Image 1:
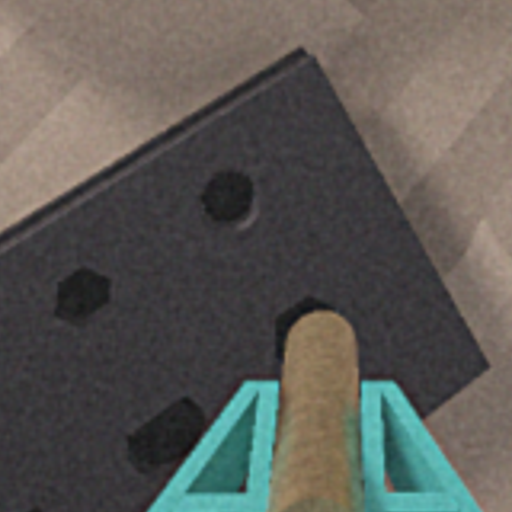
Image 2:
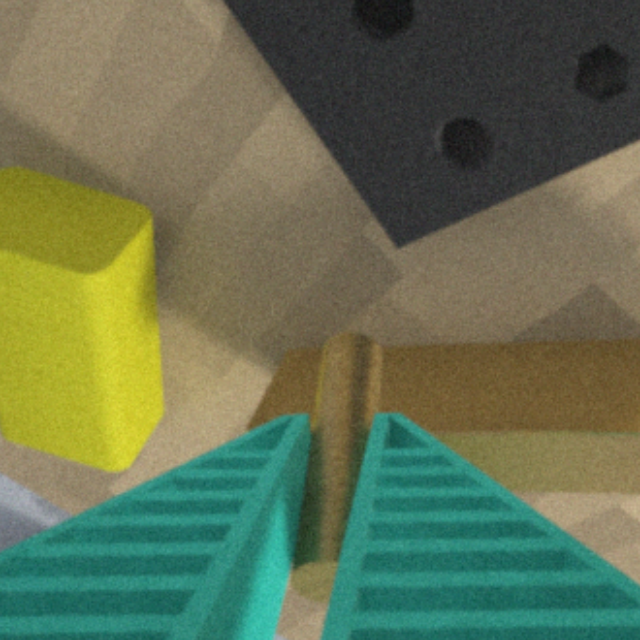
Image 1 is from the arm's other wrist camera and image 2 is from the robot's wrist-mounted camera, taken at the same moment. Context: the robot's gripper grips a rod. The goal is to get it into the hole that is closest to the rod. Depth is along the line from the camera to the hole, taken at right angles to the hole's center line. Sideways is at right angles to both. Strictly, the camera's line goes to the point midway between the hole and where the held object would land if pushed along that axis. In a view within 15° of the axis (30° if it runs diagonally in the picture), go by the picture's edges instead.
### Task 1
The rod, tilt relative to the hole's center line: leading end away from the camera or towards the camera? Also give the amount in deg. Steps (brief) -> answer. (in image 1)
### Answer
Leading end at [321, 347]
30 mm back along its center line: [316, 485]
If it were straight, that would be at [384, 481]
The difference has a component of 28.9 px towards the camera
At about 10.34 px/mm, that's 28.9 / 10.34 = 2.8 mm
Its rear end leans asin(2.8 / 30) = 5° that way, so its leading end points away from the camera
Answer: 5° away
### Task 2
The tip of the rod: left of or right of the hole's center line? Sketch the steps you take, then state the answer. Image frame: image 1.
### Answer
Leading end at [321, 347], hole at [230, 200]
Gap along the axis ≈ 69.0 mm
Pushed straight in, it lands at [250, 198]
Its miss has a component of 20.0 px right
Scale that way ≈ 5.38 px/mm
Offset = 20.0 / 5.38 = 3.7 mm
Answer: right
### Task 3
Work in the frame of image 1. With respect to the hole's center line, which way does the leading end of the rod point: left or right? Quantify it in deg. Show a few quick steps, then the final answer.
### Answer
Leading end at [321, 347]
30 mm back along its center line: [316, 485]
If it were straight, that would be at [384, 481]
The difference has a component of 64.9 px left
At about 11.28 px/mm, that's 64.9 / 11.28 = 5.8 mm
Its rear end leans asin(5.8 / 30) = 11° that way, so its leading end points right
Answer: 11° right
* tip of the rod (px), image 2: [352, 354]
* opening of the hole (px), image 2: [463, 144]
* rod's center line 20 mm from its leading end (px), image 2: [342, 454]
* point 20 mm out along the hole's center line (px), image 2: [444, 192]
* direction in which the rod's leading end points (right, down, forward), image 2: [-0.01, -0.71, 0.70]
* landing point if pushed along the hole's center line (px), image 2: [444, 143]
